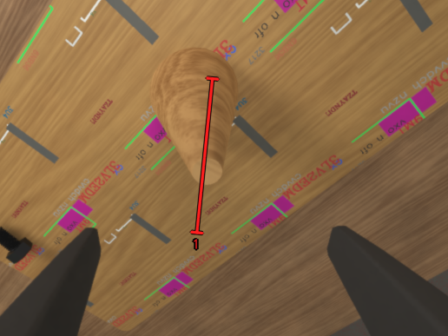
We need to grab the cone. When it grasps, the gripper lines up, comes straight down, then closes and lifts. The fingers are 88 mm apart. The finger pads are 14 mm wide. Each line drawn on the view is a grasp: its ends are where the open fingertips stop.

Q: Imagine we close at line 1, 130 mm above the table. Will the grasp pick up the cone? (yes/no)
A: yes
